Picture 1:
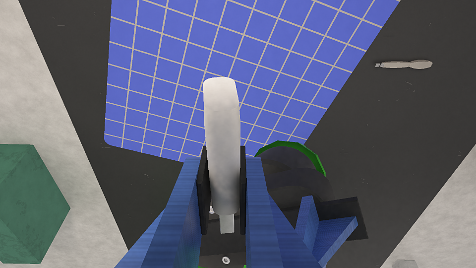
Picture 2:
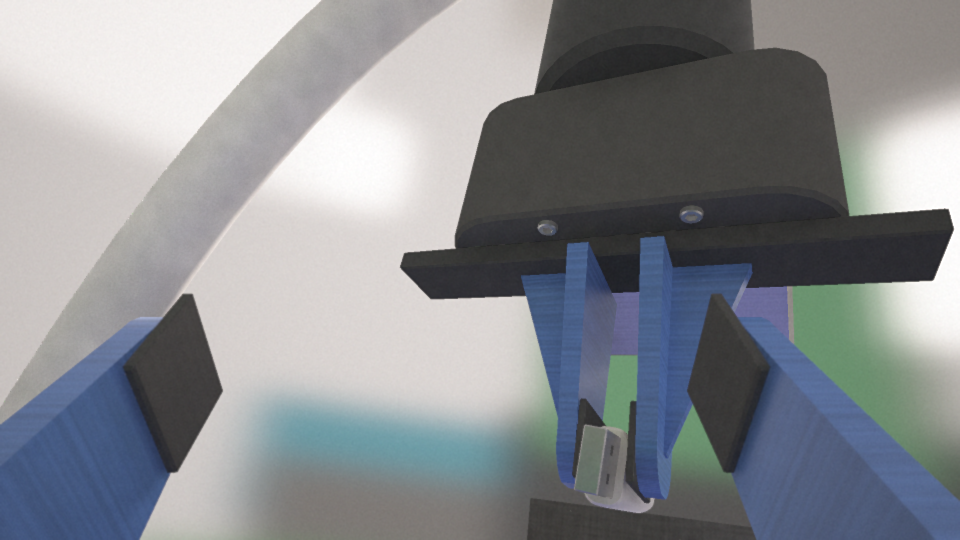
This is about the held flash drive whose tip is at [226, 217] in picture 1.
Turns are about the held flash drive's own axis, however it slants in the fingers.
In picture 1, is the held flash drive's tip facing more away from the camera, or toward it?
Away
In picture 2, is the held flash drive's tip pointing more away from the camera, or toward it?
Toward
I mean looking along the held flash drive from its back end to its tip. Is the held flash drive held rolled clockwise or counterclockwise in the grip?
Counterclockwise
